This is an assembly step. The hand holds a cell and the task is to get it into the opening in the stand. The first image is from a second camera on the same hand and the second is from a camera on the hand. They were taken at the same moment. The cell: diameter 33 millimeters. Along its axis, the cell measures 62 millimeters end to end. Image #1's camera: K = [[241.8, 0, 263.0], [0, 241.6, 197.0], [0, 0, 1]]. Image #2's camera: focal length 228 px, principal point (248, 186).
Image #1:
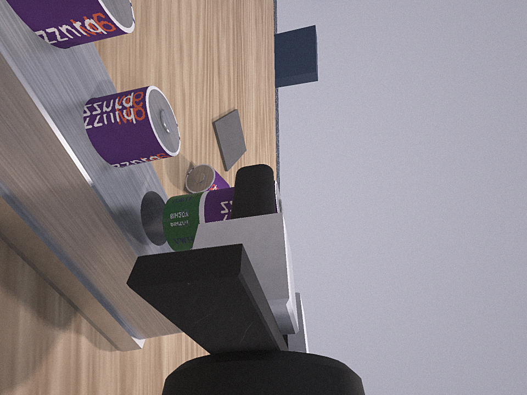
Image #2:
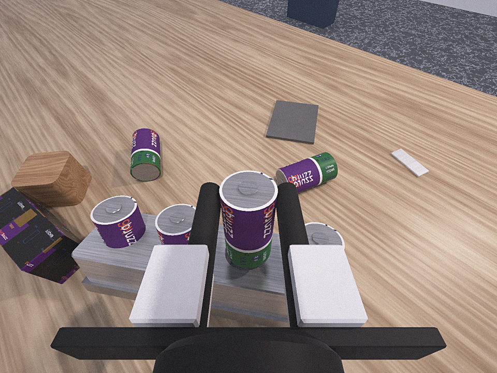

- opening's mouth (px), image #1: (156, 218)
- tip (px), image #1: (177, 224)
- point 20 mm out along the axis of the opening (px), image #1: (188, 211)
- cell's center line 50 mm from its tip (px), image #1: (261, 212)
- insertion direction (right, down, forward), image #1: [-0.98, 0.19, 0.05]
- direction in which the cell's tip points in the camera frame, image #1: [-0.98, 0.14, 0.13]
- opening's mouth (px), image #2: (245, 251)
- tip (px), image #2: (248, 247)
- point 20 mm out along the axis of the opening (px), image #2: (246, 235)
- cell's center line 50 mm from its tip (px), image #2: (248, 201)
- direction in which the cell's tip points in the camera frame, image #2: [0.00, 0.73, 0.68]
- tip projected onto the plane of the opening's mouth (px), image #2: (248, 258)
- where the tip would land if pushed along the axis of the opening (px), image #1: (155, 228)

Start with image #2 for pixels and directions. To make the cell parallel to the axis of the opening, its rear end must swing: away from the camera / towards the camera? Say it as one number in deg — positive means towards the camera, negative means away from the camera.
-5

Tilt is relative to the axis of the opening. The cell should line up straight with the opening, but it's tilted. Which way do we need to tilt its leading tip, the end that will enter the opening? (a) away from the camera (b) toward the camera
b

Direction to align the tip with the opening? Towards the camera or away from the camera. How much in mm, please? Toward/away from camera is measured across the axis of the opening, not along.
away, 6.5 mm

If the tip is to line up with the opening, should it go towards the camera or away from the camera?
away

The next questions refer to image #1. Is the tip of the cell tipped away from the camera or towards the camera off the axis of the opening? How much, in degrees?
away, 5°

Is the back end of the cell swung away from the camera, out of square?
No
